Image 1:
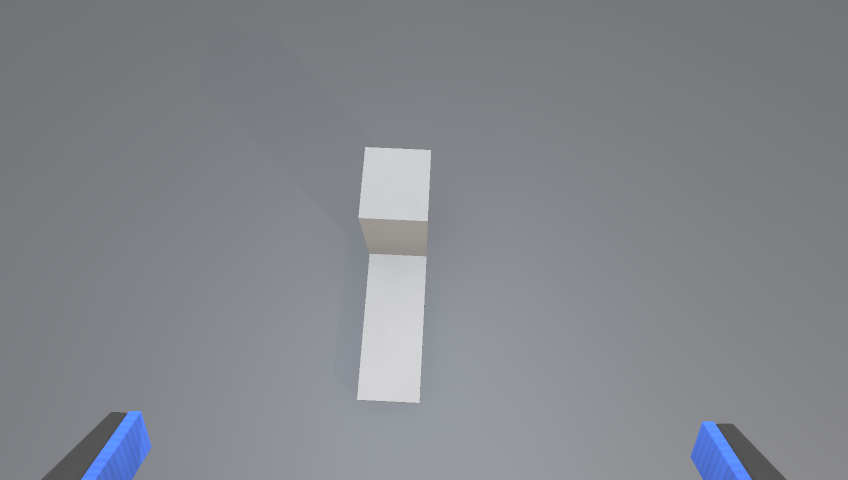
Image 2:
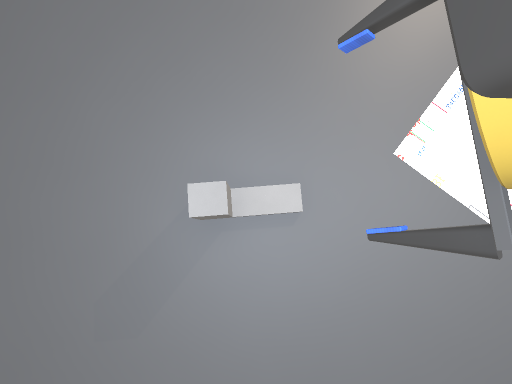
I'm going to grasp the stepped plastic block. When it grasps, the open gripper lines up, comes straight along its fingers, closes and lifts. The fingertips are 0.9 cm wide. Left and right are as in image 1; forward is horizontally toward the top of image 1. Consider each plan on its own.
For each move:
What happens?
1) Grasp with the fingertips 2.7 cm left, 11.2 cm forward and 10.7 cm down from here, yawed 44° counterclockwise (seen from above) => It slips out of the fingers as they lift.
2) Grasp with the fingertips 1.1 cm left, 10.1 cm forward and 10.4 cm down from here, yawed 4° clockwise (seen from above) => It's held firmly, and lifts cleanly.
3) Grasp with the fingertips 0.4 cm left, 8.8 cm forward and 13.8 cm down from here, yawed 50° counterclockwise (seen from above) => It slips out as the fingers close.
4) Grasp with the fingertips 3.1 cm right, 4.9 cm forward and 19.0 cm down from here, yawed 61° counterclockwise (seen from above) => A finger hits the table on the way in.
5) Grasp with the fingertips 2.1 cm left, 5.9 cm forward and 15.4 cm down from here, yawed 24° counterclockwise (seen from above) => It slips out of the fingers as they lift.
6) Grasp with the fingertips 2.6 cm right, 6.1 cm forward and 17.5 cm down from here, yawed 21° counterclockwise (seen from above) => A finger hits the stepped plastic block on the way in.
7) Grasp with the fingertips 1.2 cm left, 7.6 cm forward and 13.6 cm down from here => The fingers miss it, and close on air.
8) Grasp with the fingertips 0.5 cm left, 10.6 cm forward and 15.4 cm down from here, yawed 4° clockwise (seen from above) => It's held firmly, and lifts cleanly.
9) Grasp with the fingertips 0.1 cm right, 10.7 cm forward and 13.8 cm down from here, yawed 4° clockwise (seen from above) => It's held firmly, and lifts cleanly.
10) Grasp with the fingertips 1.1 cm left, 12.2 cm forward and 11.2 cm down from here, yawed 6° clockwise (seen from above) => It's held firmly, and lifts cleanly.
